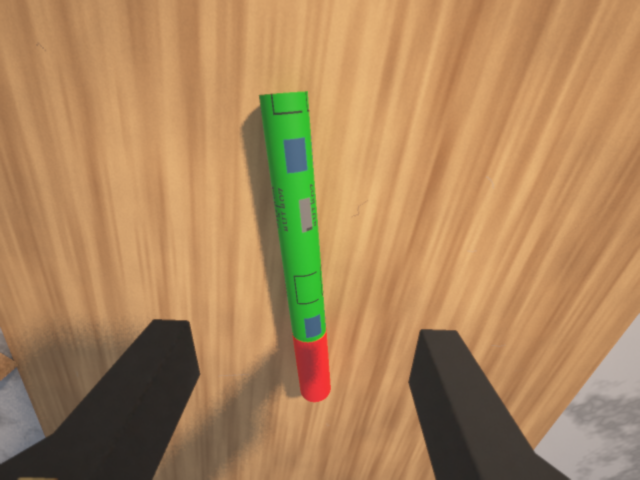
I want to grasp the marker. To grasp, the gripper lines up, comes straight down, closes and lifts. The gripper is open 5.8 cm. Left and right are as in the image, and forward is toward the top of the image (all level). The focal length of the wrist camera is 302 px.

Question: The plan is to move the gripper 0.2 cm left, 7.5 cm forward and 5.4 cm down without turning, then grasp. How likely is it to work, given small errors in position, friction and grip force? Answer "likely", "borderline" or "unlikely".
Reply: unlikely

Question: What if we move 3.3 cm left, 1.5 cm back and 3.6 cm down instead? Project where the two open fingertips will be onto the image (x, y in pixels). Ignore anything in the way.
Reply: (154, 306) and (300, 311)

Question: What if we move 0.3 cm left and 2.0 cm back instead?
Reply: (196, 399) and (393, 406)
